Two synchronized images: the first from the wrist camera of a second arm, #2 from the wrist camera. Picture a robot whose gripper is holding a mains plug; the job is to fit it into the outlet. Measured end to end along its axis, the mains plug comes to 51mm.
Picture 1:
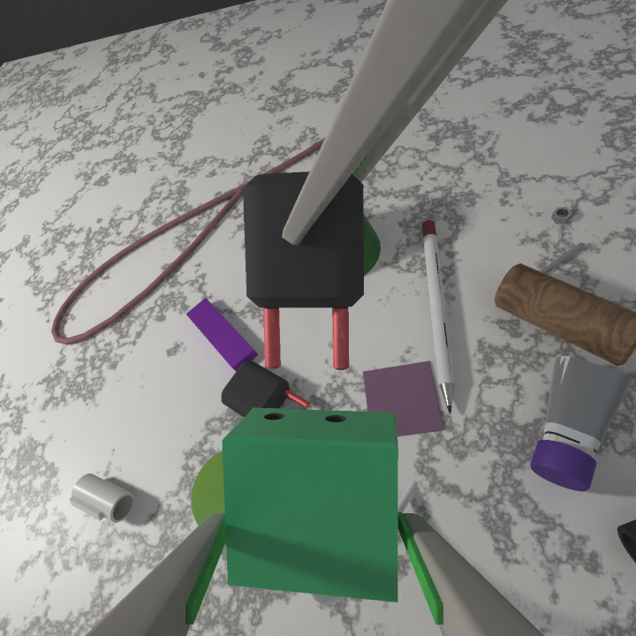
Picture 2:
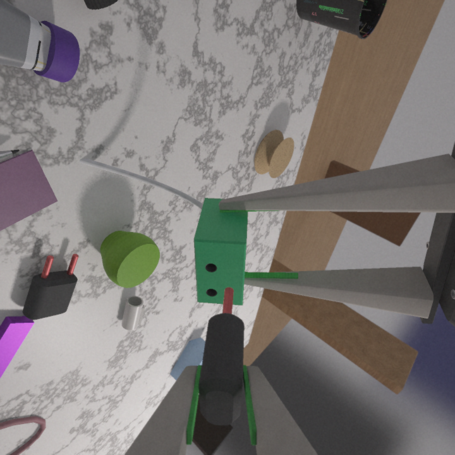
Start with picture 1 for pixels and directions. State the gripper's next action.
Shift the mains plug 0.9 mm to the left and 11.4 mm away from the viewer. Then slide it straight in.
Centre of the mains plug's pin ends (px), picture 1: (306, 368)
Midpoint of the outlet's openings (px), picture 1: (304, 417)
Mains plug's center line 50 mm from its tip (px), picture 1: (302, 180)
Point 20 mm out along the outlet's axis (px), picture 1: (303, 352)
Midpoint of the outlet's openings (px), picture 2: (211, 280)
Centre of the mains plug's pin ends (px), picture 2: (228, 303)
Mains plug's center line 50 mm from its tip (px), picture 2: (219, 405)
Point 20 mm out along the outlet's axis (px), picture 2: (206, 308)
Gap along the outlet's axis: 17.8 mm
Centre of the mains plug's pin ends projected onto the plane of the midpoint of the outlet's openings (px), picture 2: (231, 278)
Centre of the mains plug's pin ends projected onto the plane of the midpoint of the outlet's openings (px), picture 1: (307, 430)
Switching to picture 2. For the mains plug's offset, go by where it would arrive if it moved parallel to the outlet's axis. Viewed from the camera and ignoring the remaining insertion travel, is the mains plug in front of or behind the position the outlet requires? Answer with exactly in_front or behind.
in_front
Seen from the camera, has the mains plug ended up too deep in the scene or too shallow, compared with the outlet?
Too shallow
